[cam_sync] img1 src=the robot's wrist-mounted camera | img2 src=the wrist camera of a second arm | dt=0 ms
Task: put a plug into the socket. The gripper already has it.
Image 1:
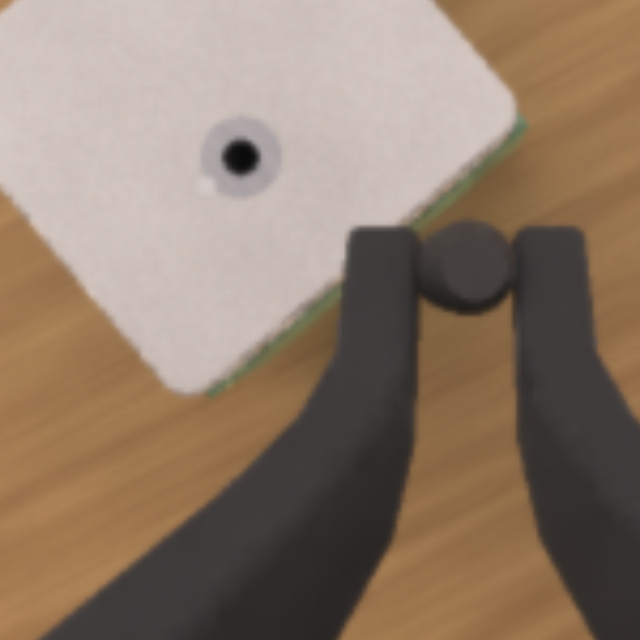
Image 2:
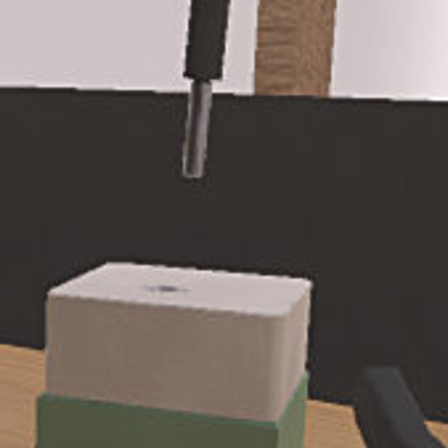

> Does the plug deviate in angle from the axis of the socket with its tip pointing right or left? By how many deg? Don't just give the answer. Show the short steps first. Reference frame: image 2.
Tip at x=192, y=176
30 mm back along its center line: x=209, y=13
If it were straight, that would be at x=200, y=13
The difference has a component of 8.5 px right
At about 5.49 px/mm, that's 8.5 / 5.49 = 1.5 mm
Its tail end leans asin(1.5 / 30) = 3° that way, so its tip points left
So: 3° left

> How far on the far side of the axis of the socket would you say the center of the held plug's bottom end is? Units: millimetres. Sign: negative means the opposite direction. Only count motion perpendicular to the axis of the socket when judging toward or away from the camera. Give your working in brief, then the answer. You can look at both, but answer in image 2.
Tip at x=192, y=176, socket at x=168, y=289
Gap along the axis ≈ 26.3 mm
Pushed straight in, it lands at x=185, y=313
Its miss has a component of 23.0 px to the near side
Scale that way ≈ 0.91 px/mm
Offset = 23.0 / 0.91 = 25.3 mm
So: -25.3

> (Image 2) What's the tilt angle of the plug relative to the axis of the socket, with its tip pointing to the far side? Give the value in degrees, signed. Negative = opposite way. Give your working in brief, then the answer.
If it were straight, the plug would be seen about 86° from end-on
It's seen about 84° from end-on
Its tail end leans 86 - 84 = 2° to the near side, so its tip points to the far side
So: +2
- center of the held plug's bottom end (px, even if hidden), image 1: x=442, y=270
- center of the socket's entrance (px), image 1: x=241, y=157
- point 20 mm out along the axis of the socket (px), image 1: x=219, y=149
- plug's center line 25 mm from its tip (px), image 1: x=455, y=269
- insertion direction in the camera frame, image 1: [0.00, 0.08, 1.00]
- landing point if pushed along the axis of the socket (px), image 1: x=444, y=265

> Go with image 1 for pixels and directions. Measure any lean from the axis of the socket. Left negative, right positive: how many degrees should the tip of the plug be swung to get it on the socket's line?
3°

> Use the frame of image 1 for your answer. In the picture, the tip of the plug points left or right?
left
